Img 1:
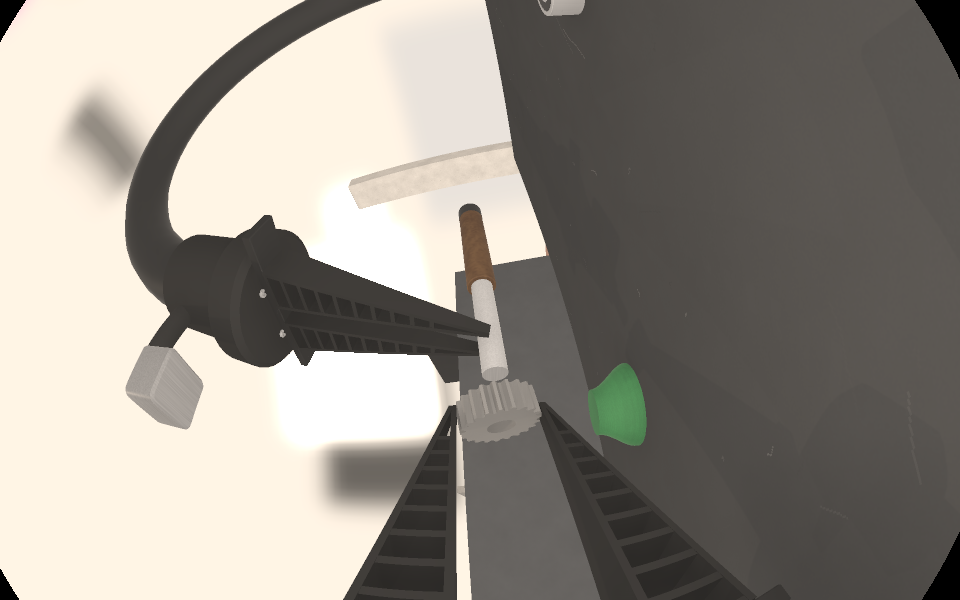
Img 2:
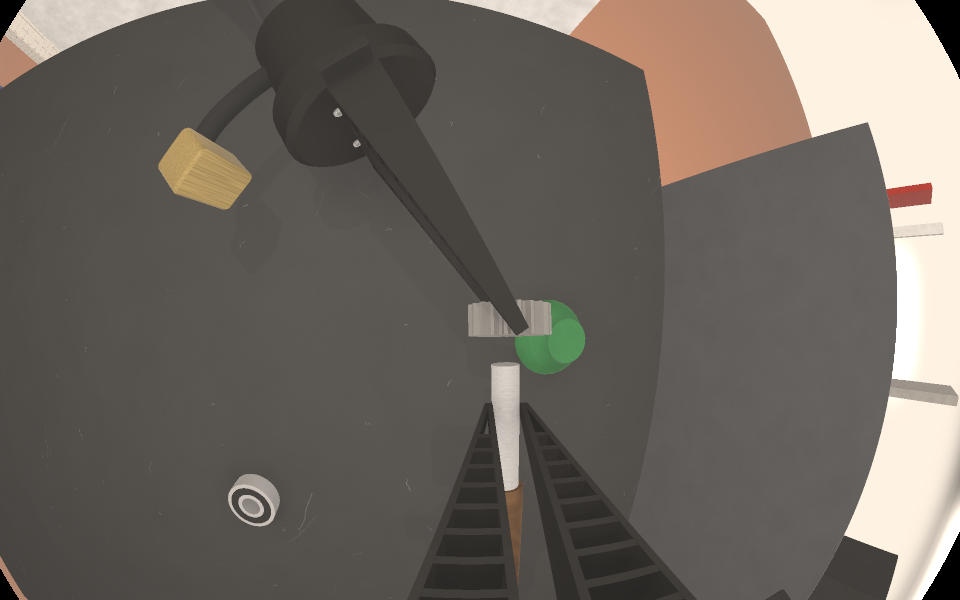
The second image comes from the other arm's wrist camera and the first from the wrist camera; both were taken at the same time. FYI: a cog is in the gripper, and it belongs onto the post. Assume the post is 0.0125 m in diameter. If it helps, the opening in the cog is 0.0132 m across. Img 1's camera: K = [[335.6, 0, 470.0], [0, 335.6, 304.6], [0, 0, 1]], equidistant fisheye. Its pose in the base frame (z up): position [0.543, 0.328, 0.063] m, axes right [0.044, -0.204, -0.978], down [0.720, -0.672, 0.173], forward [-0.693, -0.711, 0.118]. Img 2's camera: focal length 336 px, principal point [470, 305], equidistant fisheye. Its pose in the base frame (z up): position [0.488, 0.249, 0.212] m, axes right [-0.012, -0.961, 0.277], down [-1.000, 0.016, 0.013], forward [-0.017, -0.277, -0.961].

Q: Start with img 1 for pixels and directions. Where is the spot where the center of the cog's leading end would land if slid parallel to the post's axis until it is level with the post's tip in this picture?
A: [491, 376]
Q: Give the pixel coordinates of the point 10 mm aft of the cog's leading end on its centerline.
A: [499, 420]
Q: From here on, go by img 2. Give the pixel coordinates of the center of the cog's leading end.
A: [510, 335]
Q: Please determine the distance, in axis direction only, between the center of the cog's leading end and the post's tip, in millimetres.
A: 13 mm
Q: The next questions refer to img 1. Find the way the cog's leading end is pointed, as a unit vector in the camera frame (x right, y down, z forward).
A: [-0.18, -0.72, 0.67]
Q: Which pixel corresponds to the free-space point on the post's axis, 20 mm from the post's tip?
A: [501, 411]
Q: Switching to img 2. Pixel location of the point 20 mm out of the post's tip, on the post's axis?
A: [504, 319]
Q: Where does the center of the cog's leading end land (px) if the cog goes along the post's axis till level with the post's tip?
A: [510, 364]
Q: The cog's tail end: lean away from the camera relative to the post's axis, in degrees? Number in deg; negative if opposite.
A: 6
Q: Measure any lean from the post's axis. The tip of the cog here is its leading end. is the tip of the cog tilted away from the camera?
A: no
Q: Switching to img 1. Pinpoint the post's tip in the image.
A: [495, 374]
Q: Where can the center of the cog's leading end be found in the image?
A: [494, 400]
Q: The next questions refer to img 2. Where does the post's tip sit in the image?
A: [505, 364]
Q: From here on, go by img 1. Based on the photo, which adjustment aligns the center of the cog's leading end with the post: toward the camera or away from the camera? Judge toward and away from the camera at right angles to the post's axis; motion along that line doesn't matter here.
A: Toward
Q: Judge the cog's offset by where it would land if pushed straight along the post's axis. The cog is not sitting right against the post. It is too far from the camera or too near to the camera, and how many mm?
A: Too far from the camera, by 2 mm.
